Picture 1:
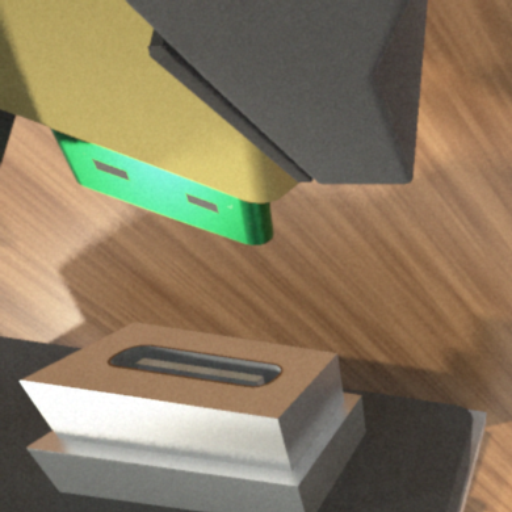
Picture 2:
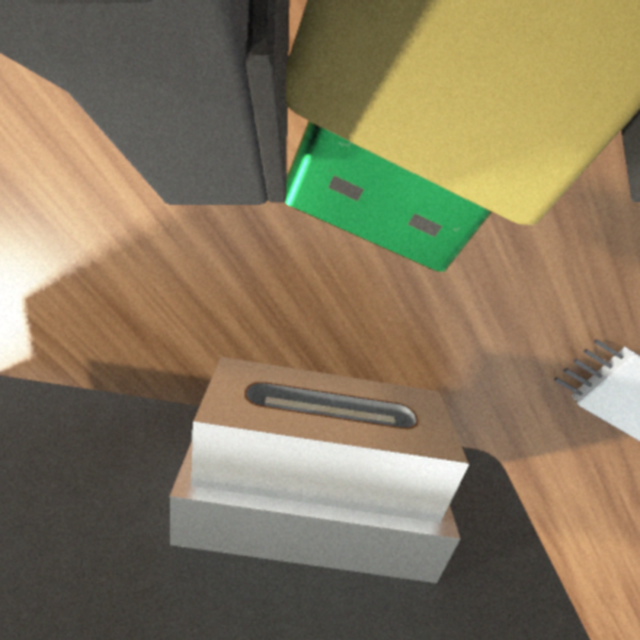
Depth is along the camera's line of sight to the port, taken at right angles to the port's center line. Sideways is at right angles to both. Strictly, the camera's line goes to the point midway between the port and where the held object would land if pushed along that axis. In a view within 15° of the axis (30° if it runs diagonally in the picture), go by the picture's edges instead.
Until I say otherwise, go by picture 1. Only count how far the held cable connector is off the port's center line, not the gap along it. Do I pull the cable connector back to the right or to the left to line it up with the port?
left
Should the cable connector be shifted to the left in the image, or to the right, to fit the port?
It should be shifted to the left.
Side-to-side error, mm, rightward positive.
4 mm
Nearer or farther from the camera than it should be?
farther
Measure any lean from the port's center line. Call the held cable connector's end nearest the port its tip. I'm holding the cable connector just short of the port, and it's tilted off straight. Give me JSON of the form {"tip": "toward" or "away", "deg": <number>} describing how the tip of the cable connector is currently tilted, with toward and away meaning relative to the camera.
{"tip": "away", "deg": 21}
